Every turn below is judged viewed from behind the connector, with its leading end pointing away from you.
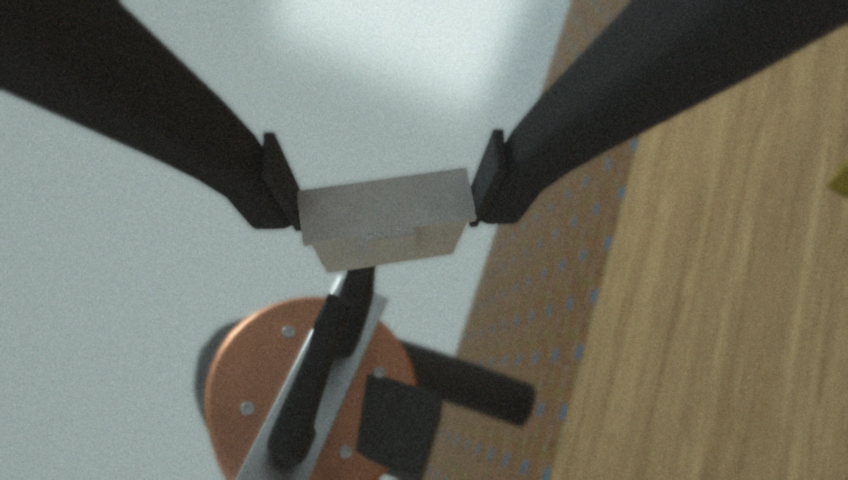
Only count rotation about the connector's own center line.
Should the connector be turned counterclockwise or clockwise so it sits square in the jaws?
Clockwise
